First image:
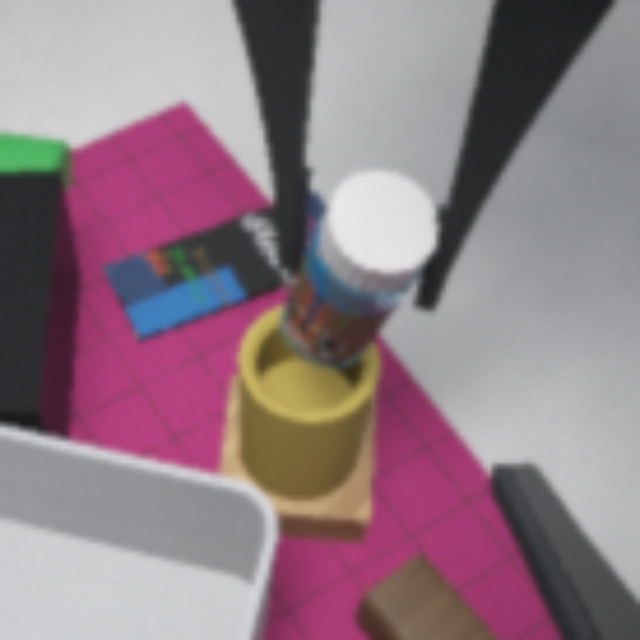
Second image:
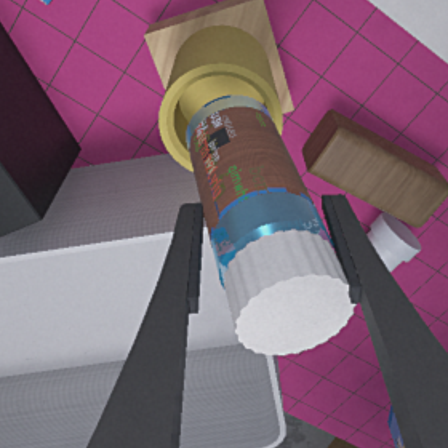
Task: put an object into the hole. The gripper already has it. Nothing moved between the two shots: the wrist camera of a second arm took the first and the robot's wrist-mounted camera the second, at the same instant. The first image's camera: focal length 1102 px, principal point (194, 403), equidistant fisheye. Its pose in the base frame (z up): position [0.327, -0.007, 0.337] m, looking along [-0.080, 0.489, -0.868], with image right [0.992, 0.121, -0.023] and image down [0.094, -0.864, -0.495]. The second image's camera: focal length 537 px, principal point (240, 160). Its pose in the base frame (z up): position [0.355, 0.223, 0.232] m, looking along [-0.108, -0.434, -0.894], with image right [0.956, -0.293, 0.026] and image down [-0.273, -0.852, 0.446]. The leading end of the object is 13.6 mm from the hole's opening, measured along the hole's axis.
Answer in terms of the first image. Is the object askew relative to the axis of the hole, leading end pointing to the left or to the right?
Left
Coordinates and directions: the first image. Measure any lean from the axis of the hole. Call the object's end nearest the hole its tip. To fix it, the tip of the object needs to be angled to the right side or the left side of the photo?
It needs to be angled to the right side.
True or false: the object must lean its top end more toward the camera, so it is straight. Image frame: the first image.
False
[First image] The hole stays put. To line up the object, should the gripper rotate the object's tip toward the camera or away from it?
Rotate the tip 13° toward the camera.
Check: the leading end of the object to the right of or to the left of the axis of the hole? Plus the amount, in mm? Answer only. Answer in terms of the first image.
Right, 3.3 mm
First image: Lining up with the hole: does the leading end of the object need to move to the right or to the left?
Left
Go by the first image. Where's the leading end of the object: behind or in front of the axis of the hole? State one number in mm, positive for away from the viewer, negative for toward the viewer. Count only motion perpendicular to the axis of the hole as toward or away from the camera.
3.0
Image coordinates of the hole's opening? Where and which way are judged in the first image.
(309, 359)
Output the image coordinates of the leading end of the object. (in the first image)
(326, 326)
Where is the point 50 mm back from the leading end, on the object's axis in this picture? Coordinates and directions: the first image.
(366, 253)
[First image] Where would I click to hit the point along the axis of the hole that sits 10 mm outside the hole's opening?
(312, 340)
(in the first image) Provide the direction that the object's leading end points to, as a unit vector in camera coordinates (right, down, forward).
[-0.08, 0.27, 0.96]
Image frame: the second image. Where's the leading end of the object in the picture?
(228, 129)
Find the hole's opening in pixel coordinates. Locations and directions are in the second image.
(221, 123)
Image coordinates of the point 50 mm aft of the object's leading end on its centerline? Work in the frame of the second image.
(272, 251)
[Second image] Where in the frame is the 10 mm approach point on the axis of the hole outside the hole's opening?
(220, 136)
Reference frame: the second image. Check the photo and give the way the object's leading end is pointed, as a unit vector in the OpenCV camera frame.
[-0.21, -0.59, 0.78]
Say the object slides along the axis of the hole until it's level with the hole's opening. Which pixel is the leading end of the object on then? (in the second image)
(228, 113)
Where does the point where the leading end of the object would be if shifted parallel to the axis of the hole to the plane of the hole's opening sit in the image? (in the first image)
(322, 352)
